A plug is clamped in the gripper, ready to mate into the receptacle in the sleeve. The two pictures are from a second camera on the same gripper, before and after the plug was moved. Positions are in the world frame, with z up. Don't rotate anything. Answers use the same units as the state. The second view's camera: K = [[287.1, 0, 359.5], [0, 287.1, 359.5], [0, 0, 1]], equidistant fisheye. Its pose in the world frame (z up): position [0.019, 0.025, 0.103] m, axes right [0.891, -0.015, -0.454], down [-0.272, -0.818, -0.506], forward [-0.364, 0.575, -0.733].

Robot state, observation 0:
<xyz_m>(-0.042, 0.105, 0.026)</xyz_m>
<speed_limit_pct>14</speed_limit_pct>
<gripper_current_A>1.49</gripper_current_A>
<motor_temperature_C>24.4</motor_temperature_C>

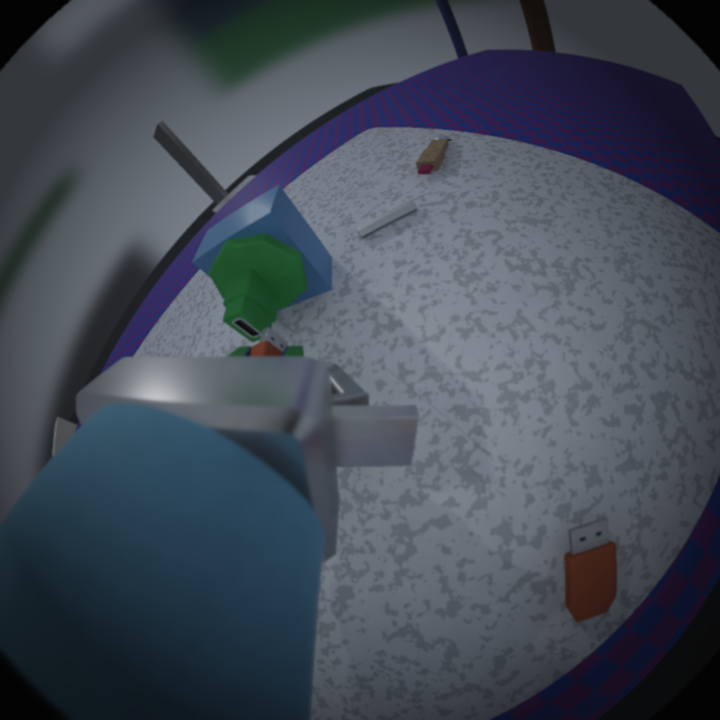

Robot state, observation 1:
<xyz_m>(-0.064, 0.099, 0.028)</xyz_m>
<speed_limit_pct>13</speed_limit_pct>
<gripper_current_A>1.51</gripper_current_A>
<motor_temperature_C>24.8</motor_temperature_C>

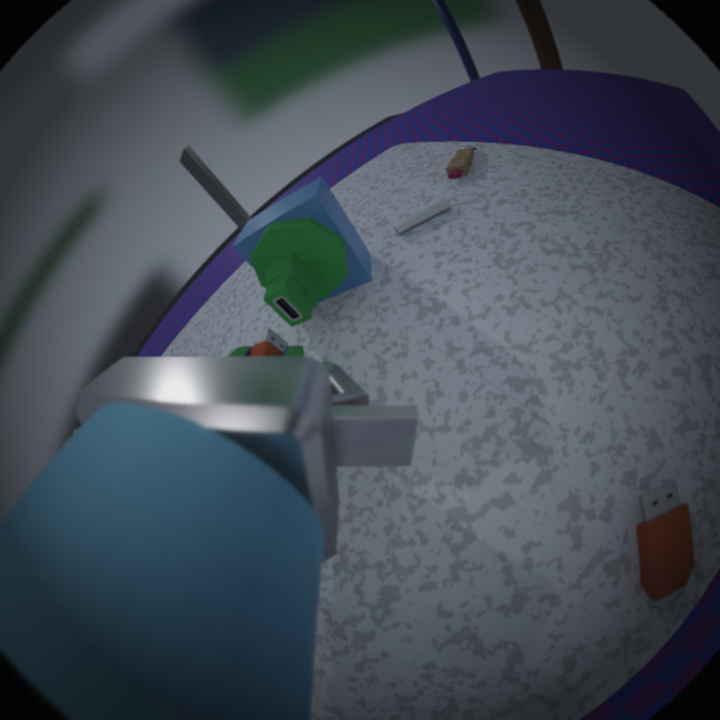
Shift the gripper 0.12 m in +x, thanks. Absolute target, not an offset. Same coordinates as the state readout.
(0.056, 0.099, 0.028)

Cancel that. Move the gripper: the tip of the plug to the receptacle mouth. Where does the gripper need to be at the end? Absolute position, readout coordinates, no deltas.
(-0.058, 0.114, 0.029)

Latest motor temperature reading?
24.8 C

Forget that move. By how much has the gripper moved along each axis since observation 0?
(-0.022, -0.006, 0.002)
